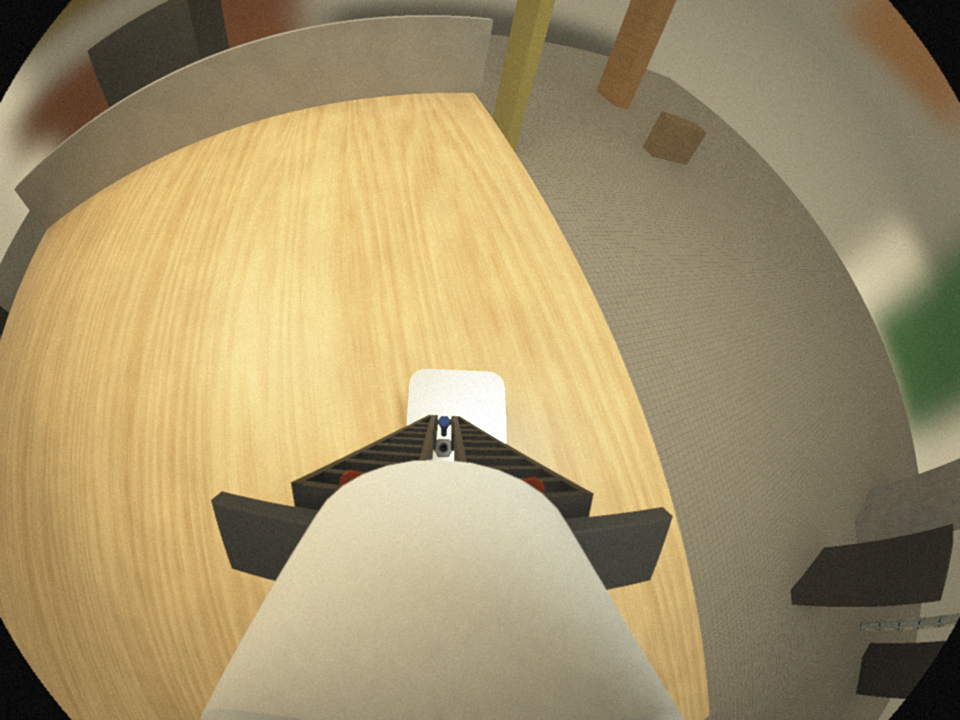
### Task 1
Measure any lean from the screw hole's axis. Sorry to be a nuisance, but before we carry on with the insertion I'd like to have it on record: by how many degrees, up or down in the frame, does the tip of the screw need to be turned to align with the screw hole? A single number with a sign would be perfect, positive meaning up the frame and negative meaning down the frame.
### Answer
+8°

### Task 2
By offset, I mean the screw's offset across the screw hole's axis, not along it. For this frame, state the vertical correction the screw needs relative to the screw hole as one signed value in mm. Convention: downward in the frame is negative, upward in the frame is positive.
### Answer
-5.4 mm

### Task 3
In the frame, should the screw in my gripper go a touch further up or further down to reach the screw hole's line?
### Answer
down

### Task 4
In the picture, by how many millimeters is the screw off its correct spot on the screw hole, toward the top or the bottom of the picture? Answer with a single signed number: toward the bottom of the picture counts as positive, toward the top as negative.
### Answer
-5.4 mm
